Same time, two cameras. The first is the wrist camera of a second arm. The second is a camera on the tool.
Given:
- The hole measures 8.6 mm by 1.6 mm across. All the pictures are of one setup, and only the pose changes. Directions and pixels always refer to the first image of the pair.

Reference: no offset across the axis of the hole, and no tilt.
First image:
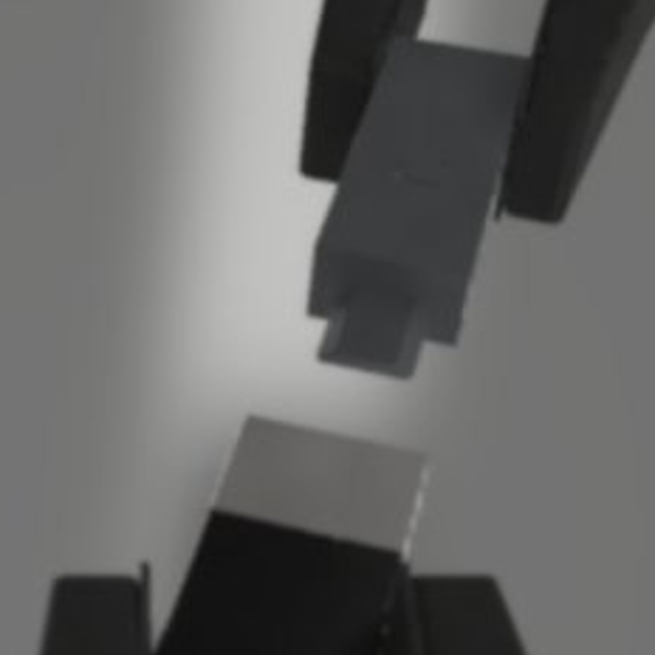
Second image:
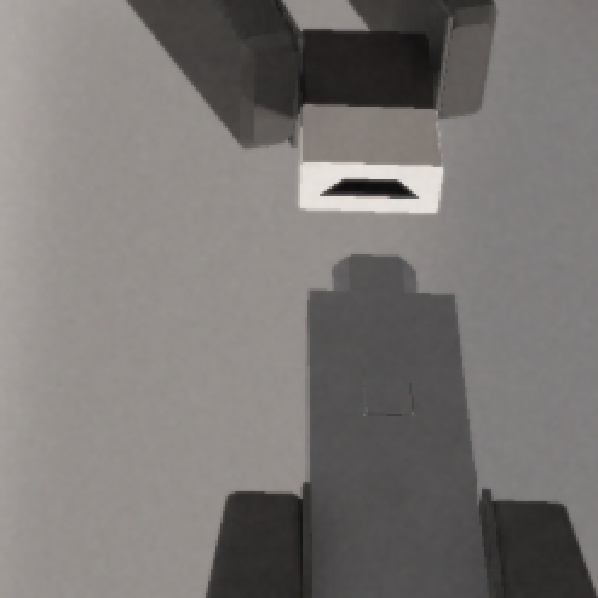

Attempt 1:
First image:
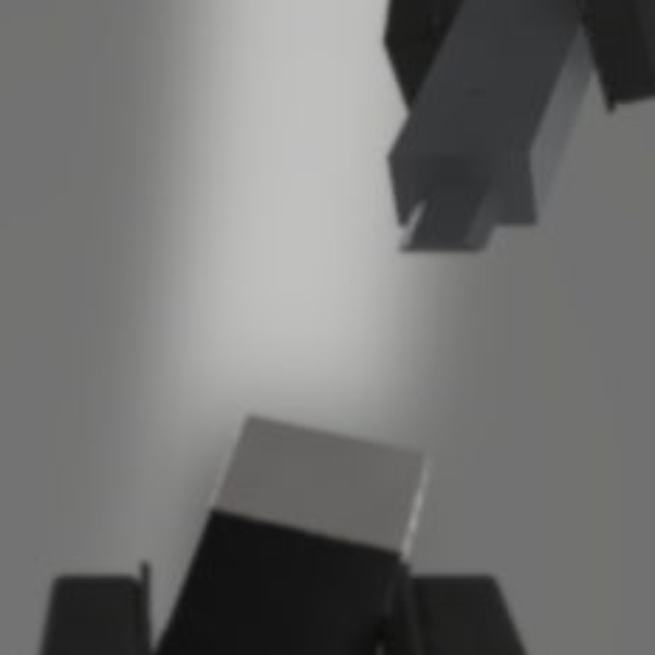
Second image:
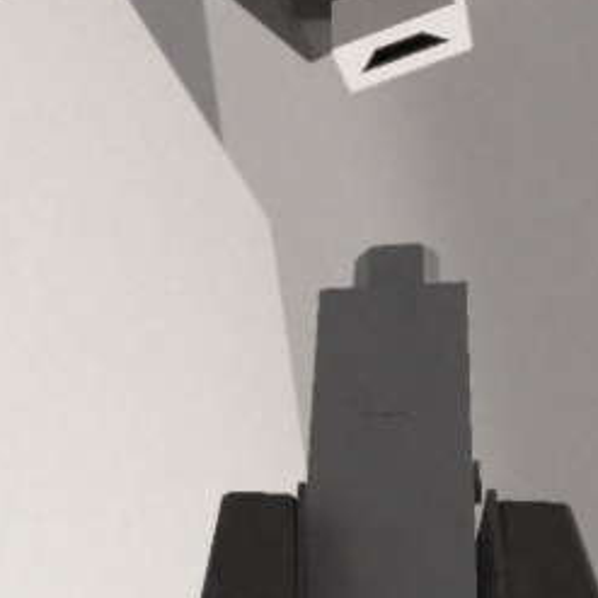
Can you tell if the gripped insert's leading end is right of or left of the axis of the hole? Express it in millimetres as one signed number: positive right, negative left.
3

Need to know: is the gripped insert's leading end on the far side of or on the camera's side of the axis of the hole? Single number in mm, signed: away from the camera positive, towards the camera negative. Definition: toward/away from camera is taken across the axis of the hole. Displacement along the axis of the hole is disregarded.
1

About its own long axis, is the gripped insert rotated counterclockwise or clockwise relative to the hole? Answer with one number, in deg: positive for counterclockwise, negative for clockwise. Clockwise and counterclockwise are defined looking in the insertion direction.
-16
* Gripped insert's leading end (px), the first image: (437, 246)
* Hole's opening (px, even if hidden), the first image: (332, 461)

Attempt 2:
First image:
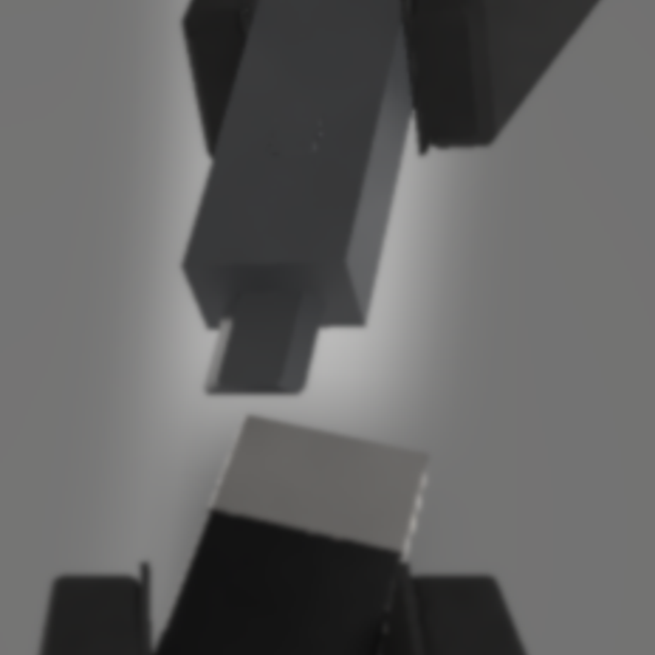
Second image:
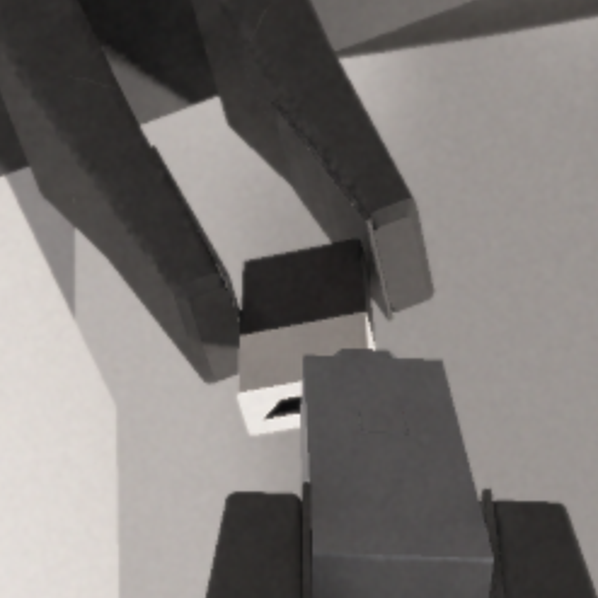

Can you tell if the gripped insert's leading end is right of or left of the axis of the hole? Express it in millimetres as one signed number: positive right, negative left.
-7

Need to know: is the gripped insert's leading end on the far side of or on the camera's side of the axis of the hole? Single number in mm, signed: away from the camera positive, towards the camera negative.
-4

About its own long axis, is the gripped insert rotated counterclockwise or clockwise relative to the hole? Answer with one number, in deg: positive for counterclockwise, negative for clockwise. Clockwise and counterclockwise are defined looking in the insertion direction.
-16
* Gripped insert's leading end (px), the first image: (249, 390)
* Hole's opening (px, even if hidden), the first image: (332, 461)

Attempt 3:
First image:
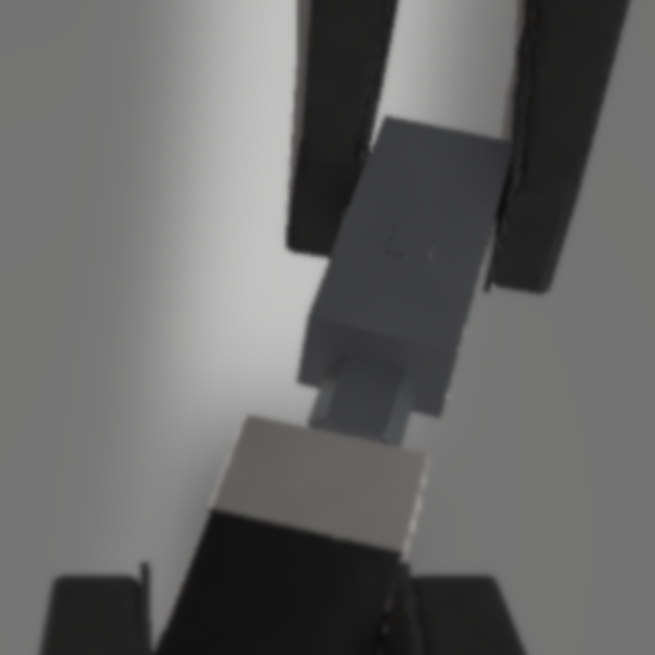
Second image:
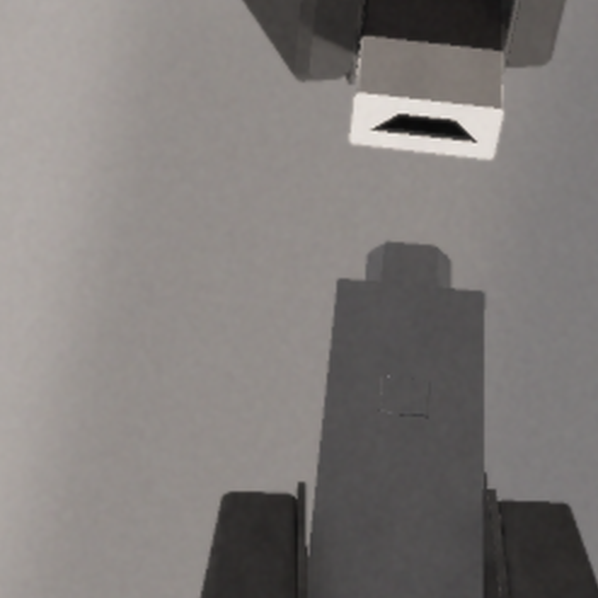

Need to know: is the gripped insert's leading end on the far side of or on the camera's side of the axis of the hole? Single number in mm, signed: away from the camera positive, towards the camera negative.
6

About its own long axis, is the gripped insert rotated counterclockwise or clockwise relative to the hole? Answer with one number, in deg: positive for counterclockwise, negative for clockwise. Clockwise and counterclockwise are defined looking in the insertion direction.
2
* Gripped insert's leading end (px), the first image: (353, 434)
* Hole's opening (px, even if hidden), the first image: (332, 461)

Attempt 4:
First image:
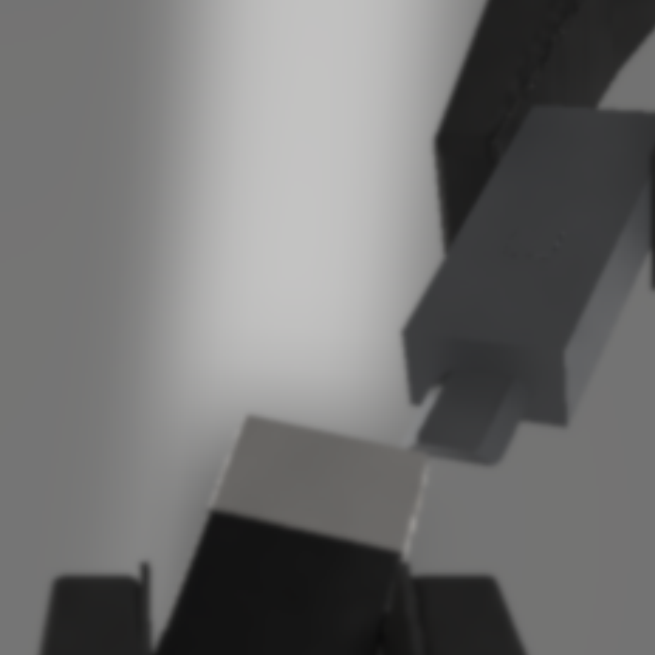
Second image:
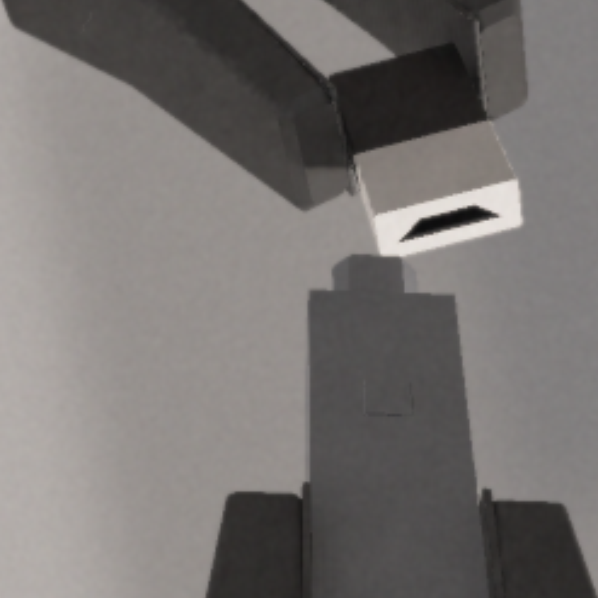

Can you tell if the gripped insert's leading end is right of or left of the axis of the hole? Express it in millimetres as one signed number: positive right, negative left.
8

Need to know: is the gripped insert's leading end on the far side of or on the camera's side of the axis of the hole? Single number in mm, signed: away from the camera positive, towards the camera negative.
-1

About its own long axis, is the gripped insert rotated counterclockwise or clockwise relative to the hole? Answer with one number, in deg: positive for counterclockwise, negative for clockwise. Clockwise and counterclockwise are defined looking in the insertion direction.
-14
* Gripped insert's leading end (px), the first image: (445, 453)
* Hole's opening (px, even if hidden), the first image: (332, 461)

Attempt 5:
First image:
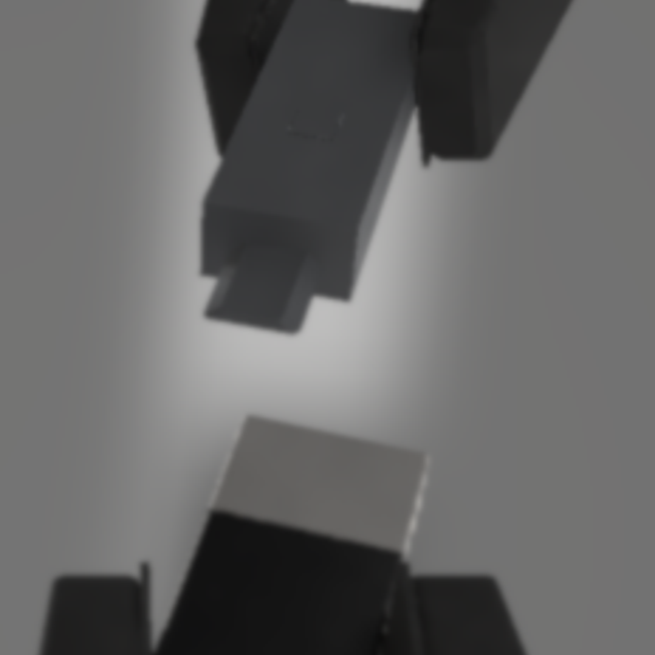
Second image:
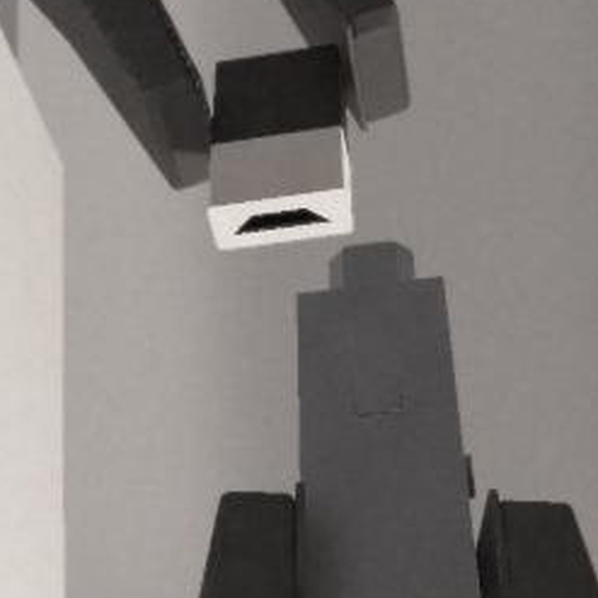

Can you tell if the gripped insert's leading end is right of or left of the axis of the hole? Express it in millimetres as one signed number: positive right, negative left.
-9

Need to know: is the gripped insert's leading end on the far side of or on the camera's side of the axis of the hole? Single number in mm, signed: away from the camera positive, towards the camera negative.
-2

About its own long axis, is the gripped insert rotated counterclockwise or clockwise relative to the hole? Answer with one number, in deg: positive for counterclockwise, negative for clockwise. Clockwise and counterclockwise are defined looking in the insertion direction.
-1
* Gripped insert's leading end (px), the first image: (249, 321)
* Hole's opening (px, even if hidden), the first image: (332, 461)
